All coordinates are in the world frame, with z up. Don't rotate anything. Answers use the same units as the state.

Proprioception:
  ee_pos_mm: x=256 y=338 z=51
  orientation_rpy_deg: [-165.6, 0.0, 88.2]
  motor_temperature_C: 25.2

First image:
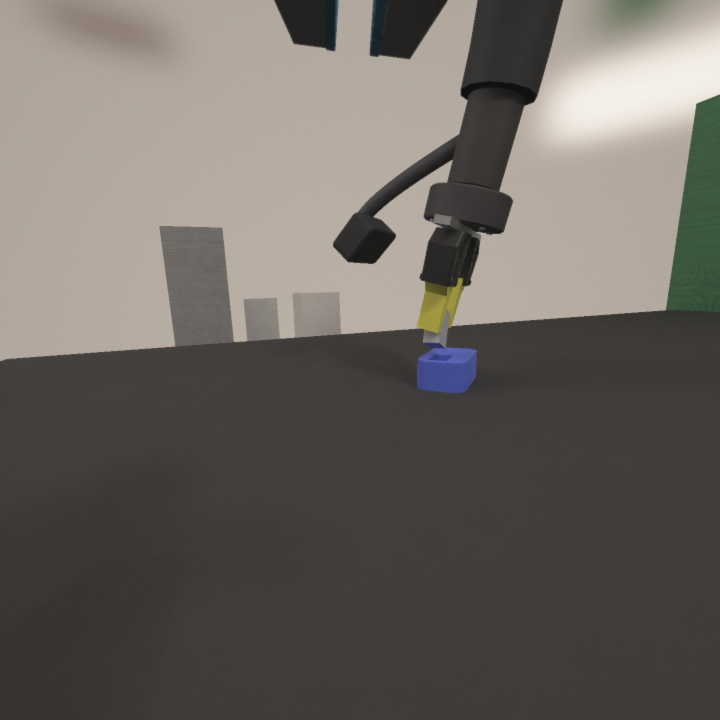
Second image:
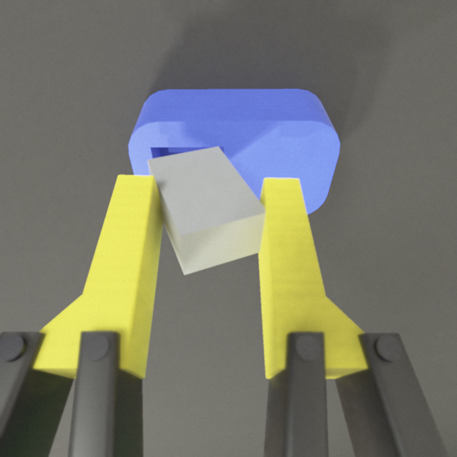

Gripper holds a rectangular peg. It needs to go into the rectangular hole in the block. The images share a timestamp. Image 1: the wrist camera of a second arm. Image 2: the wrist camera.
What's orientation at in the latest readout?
[-165.6, 0.0, 88.2]
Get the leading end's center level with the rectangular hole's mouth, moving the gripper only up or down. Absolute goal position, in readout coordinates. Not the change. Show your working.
Now at x=256 y=338 z=51
Move by x=0 y=0 z=-10
x: 256 + 0 = 256
y: 338 + 0 = 338
z: 51 - 10 = 41
So: x=256 y=338 z=41
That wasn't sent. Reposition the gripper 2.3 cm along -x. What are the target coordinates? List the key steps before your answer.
Now at x=256 y=338 z=51
Move by x=-23 y=0 z=0
x: 256 - 23 = 233
y: 338 + 0 = 338
z: 51 + 0 = 51
So: x=233 y=338 z=51
